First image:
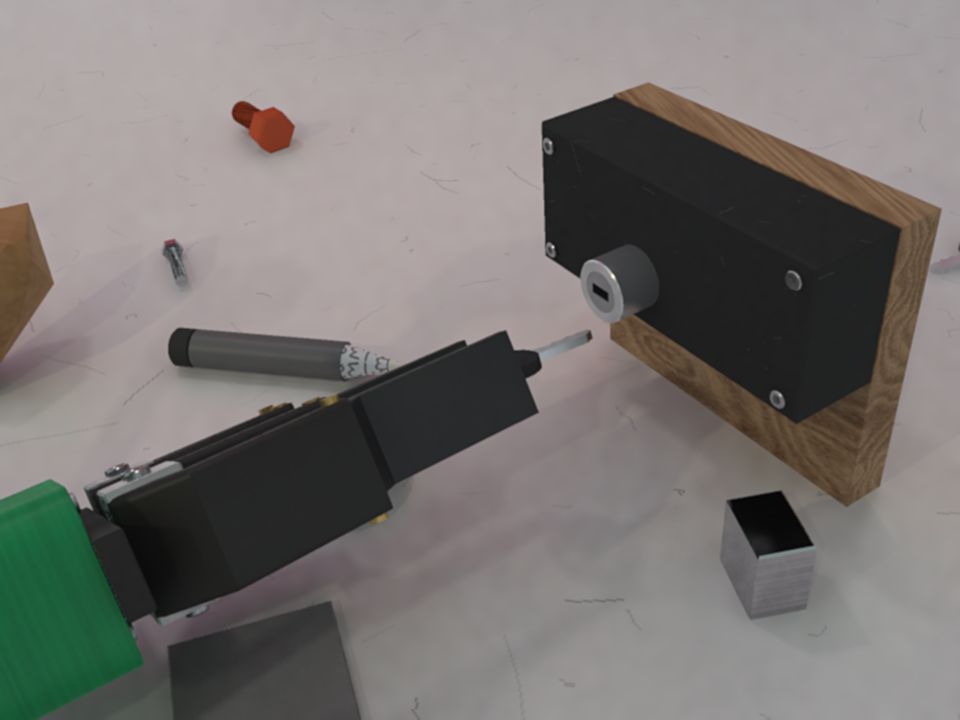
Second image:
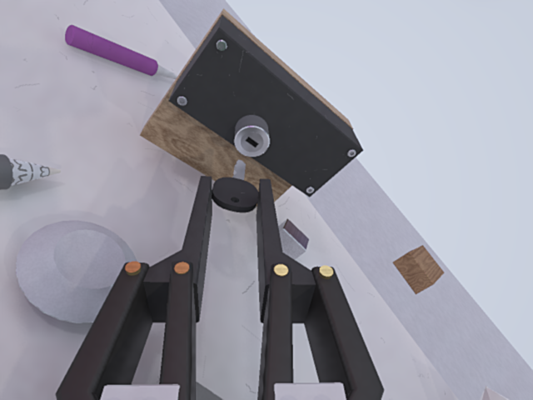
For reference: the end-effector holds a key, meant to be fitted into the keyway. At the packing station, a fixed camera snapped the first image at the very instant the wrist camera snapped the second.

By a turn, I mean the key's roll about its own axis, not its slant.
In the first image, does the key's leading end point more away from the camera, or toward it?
Away
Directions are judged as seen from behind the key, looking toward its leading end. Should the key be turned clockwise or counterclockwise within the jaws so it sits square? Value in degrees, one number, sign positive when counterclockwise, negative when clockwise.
11
